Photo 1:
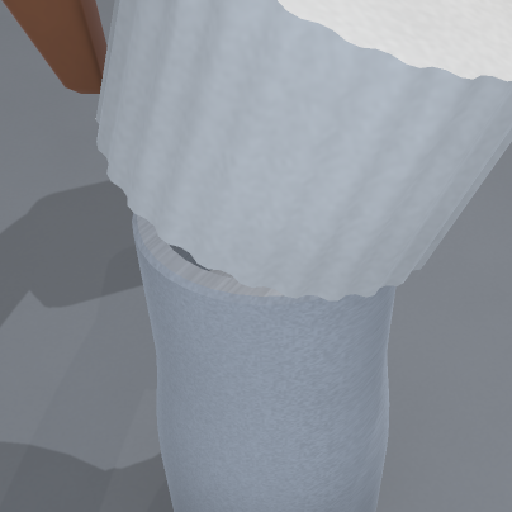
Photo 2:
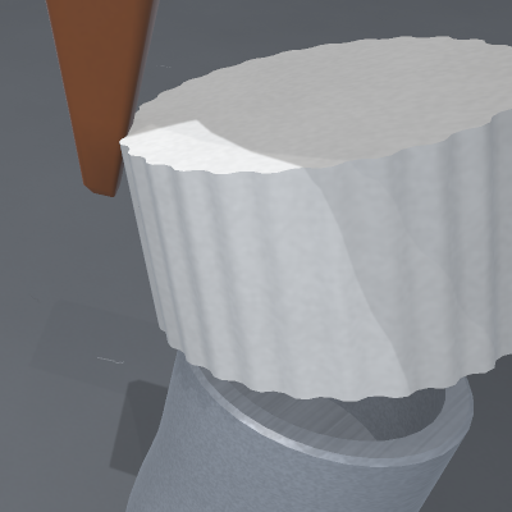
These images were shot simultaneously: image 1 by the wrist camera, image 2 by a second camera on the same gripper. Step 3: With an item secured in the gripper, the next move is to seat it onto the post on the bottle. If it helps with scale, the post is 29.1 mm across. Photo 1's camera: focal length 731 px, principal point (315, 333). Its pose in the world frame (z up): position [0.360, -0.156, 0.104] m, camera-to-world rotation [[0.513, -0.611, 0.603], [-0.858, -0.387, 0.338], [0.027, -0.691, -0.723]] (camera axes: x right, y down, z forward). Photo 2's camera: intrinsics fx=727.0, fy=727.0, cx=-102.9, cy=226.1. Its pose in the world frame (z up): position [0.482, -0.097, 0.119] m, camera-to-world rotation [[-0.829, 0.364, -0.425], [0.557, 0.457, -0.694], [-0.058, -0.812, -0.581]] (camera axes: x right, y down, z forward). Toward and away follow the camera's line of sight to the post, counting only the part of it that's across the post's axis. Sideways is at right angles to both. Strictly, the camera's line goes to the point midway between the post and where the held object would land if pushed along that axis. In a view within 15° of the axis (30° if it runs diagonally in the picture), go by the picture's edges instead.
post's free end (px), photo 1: (269, 206)
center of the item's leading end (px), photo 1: (280, 159)
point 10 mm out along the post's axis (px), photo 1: (267, 122)
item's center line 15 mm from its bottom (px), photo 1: (336, 24)
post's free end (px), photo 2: (319, 354)
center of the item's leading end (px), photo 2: (325, 296)
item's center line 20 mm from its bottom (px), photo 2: (305, 126)
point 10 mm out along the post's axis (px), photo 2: (346, 286)
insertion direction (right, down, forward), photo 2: [0.06, 0.81, 0.58]
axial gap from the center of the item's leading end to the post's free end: 6.9 mm
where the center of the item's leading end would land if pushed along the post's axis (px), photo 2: (308, 341)
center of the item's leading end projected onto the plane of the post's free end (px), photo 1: (280, 216)
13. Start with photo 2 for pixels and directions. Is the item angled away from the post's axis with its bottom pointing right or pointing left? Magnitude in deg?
right, 19.6°
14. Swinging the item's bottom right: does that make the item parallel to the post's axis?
no
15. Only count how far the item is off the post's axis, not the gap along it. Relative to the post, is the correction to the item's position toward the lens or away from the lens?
Toward the lens
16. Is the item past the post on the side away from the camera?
Yes
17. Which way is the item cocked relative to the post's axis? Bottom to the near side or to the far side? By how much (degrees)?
near side, 1.6°
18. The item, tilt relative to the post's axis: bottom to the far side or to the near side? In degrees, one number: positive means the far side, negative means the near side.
-1.6
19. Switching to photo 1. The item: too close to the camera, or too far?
Too close
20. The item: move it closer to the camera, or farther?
Farther
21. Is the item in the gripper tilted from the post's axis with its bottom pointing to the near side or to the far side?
far side
